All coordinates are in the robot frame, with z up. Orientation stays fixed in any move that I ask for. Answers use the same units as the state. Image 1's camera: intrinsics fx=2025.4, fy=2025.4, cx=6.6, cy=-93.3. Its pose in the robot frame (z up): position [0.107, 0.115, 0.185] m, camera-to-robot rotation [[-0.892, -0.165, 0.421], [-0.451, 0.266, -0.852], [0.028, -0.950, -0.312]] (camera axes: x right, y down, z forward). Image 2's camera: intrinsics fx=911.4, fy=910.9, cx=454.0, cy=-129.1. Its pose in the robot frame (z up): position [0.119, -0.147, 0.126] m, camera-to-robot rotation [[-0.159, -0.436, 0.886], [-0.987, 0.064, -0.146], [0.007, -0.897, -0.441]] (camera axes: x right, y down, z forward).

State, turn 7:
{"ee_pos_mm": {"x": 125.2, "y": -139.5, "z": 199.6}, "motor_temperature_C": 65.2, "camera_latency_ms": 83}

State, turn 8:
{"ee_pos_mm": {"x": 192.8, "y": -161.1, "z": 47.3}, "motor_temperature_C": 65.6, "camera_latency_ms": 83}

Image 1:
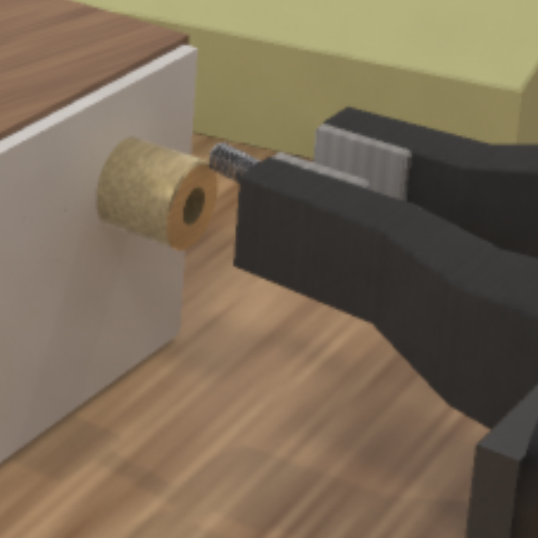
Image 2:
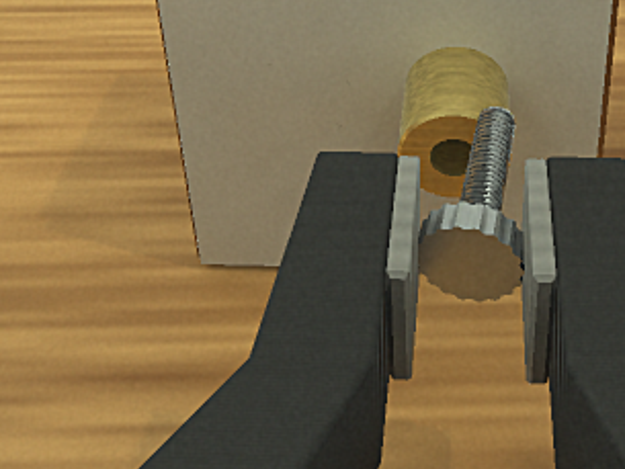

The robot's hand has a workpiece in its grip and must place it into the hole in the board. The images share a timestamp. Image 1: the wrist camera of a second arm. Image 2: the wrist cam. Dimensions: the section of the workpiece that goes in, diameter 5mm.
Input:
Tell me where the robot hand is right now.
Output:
{"x": 192.8, "y": -161.1, "z": 47.3}

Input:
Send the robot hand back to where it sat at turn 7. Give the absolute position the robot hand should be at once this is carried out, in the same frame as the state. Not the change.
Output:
{"x": 125.2, "y": -139.5, "z": 199.6}

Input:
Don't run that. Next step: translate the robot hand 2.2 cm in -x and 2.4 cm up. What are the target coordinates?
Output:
{"x": 170.8, "y": -161.1, "z": 71.3}

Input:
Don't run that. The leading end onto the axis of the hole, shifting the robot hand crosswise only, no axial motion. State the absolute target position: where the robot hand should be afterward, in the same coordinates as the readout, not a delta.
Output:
{"x": 193.8, "y": -155.7, "z": 40.2}
